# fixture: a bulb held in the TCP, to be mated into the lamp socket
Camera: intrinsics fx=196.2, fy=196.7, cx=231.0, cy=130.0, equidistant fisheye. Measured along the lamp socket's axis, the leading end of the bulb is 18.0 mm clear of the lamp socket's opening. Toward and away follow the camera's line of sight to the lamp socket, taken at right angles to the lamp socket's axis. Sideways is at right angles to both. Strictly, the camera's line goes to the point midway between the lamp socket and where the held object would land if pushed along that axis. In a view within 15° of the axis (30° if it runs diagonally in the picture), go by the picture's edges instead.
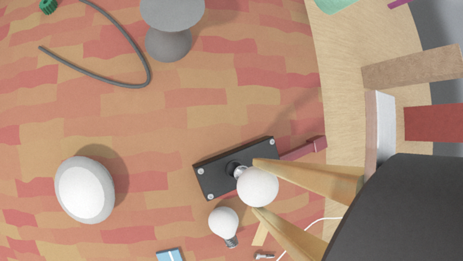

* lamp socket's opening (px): [235, 169]
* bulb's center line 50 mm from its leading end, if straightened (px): [264, 184]
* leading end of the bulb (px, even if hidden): [241, 172]
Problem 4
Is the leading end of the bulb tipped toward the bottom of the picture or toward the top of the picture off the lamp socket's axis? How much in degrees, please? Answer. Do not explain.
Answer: up, 6 deg
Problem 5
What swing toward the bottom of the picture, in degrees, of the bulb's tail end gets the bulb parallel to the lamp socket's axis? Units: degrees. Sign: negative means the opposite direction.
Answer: -6
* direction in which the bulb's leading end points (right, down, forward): [-0.33, -0.11, 0.94]
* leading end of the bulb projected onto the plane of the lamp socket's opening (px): [235, 169]
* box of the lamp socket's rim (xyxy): [227, 161, 242, 177]
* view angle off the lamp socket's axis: 23 deg
